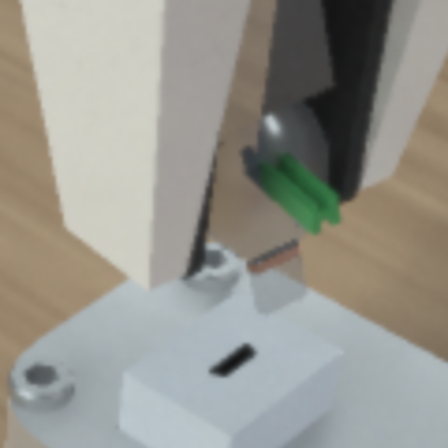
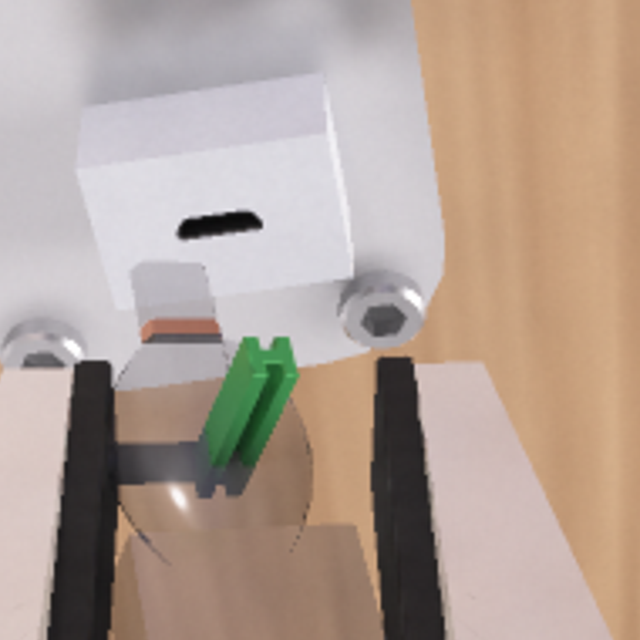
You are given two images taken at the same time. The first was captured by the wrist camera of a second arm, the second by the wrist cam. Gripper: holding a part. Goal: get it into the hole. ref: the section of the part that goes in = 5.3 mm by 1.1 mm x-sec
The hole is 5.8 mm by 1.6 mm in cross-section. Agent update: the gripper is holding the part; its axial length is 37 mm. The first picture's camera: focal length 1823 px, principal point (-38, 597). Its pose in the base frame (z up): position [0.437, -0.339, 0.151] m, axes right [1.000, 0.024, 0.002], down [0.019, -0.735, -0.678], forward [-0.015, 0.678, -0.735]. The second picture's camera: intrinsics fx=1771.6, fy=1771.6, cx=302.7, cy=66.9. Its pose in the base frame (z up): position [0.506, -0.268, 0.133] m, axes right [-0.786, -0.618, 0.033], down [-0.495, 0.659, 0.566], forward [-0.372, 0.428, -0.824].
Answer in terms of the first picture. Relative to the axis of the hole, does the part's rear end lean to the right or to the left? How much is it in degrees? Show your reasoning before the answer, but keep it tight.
Tip at (284, 303)
20 mm back along its center line: (248, 114)
If it were straight, that would be at (315, 113)
The difference has a component of 66.6 px to the left
At about 11.94 px/mm, that's 66.6 / 11.94 = 5.6 mm
Its rear end leans asin(5.6 / 20) = 16° that way, so its tip points to the right
Final answer: 16° left
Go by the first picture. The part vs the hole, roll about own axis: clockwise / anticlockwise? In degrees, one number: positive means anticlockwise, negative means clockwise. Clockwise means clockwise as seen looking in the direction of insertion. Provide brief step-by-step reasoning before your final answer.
Across its tip, its midline runs from (259, 314) to (308, 291)
Matched to the hole, that would run from (267, 318) to (301, 287)
So it's rolled about 24° clockwise
Final answer: -24
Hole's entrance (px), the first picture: (234, 361)
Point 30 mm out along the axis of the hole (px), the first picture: (274, 81)
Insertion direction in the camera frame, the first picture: [0.00, 0.68, 0.74]
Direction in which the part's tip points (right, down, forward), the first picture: [0.27, 0.69, 0.67]
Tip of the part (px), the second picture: (169, 266)
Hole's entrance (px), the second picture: (218, 224)
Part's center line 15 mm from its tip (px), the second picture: (211, 466)
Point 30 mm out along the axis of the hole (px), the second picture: (214, 573)
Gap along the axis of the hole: 7.0 mm
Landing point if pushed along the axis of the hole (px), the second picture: (172, 199)
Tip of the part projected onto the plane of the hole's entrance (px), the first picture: (274, 361)
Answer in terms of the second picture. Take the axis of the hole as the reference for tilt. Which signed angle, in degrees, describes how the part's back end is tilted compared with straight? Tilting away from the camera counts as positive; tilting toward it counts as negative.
+12°
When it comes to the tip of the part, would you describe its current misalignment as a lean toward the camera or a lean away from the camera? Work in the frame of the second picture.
Toward
